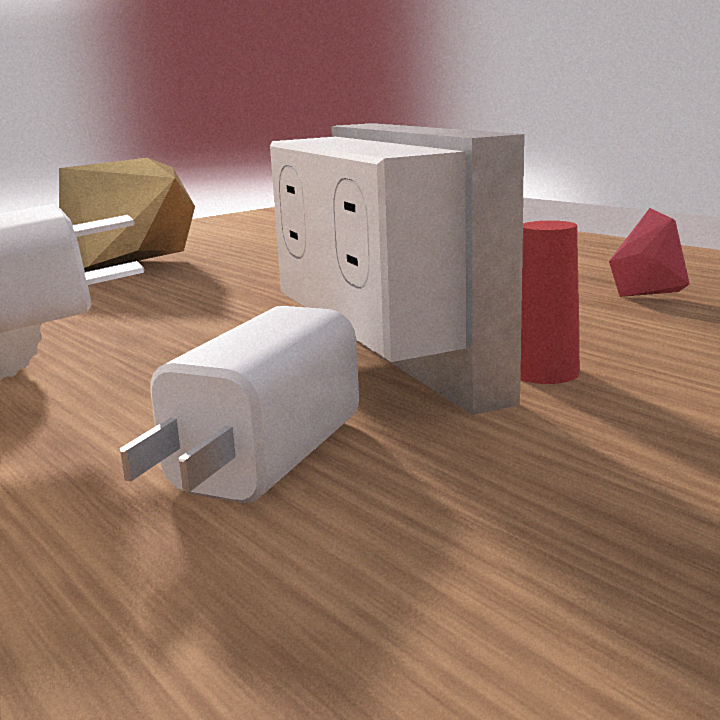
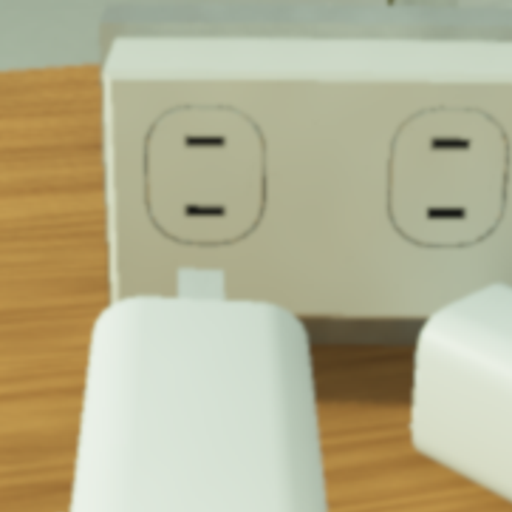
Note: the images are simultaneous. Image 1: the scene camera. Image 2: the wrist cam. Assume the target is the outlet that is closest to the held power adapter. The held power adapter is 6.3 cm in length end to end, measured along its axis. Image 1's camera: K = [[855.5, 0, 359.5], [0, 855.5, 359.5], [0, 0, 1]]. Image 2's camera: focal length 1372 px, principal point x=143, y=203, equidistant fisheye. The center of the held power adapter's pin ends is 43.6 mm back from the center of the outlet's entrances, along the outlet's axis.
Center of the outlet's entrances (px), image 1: x=292, y=212
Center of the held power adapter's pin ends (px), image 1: x=136, y=243
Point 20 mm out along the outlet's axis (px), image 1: x=222, y=219
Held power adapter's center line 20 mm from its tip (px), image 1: x=58, y=259
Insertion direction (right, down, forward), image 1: [0.91, -0.16, 0.37]
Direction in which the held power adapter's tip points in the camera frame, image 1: [0.89, -0.26, 0.38]
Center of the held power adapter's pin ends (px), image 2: x=198, y=311
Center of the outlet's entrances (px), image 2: x=205, y=176
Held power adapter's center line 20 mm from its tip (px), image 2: x=198, y=392
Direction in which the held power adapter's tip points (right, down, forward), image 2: [0.04, -0.46, 0.89]
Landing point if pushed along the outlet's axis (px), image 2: x=210, y=196
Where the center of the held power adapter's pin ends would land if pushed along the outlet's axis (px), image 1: x=294, y=225
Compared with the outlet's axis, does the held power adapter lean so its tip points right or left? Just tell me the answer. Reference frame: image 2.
Left
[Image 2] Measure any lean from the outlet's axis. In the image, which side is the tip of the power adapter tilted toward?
Left
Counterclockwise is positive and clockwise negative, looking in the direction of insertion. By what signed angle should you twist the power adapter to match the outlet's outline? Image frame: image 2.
+4°
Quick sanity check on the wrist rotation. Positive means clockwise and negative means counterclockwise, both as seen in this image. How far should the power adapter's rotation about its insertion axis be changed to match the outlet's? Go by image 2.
-4°
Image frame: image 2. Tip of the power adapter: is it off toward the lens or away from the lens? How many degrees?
Toward the lens, 5°
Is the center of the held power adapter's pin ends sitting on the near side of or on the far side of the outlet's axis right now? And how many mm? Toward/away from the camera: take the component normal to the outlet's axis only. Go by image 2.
3.5 mm to the far side
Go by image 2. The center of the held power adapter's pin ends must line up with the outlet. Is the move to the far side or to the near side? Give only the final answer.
Near side
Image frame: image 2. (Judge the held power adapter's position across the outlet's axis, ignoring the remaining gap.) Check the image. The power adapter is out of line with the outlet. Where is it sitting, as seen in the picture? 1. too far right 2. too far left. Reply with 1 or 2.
1
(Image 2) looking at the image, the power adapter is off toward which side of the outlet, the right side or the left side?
the right side
